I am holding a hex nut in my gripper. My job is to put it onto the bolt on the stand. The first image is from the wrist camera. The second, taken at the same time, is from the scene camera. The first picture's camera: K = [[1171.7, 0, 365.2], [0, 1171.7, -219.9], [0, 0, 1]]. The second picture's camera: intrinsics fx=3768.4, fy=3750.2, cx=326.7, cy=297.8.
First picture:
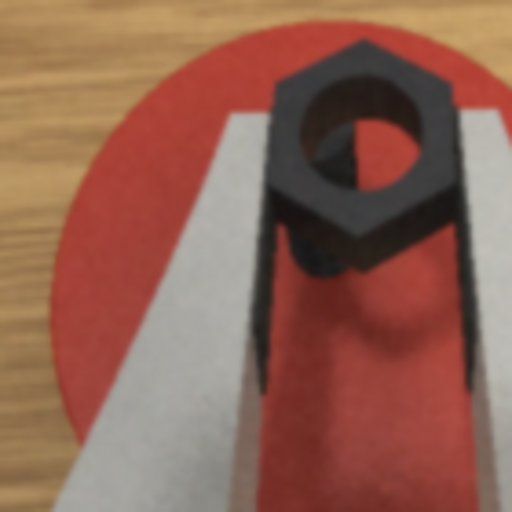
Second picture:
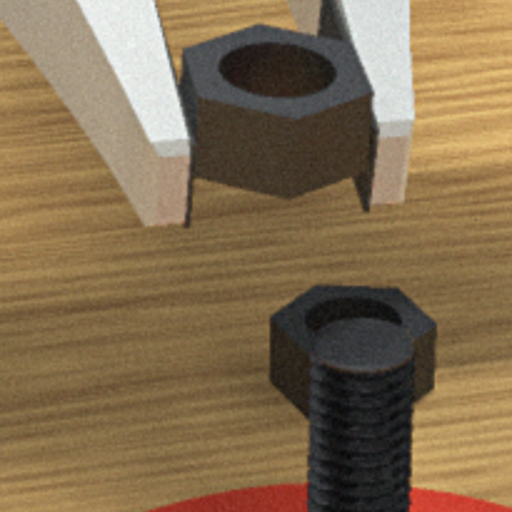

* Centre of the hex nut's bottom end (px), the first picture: (366, 174)
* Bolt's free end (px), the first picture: (310, 121)
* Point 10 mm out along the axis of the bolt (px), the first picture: (306, 87)
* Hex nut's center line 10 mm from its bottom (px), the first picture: (361, 131)
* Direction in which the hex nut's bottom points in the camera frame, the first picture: [0.06, 0.69, 0.72]
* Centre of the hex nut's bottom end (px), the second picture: (271, 151)
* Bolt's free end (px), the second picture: (363, 341)
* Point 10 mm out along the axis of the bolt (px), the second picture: (365, 261)
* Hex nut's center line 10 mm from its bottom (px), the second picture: (277, 71)
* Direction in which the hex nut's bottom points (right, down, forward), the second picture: [-0.07, 0.85, 0.52]
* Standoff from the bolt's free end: 17.3 mm
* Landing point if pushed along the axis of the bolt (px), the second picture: (269, 289)
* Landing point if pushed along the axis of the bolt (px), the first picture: (368, 229)

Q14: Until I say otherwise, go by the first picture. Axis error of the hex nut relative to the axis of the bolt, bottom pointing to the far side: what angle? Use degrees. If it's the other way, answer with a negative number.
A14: -4

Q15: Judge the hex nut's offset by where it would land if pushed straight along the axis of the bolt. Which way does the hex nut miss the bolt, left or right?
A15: right

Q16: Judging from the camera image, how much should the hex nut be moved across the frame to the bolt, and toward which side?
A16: 6.1 mm toward the left

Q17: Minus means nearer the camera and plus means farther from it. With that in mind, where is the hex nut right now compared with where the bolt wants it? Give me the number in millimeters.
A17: -14.5 mm

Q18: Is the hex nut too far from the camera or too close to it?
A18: Too close to the camera, by 14.5 mm.

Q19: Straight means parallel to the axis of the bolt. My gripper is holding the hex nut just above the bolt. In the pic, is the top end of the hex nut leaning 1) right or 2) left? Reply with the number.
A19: 2

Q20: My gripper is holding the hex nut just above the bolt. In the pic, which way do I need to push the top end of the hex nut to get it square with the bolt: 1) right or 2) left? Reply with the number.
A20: 1

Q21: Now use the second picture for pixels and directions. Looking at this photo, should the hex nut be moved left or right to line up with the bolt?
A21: It should be moved right.

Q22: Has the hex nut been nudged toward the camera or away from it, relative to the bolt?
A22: Away from it

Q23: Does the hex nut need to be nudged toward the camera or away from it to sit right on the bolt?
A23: Toward it
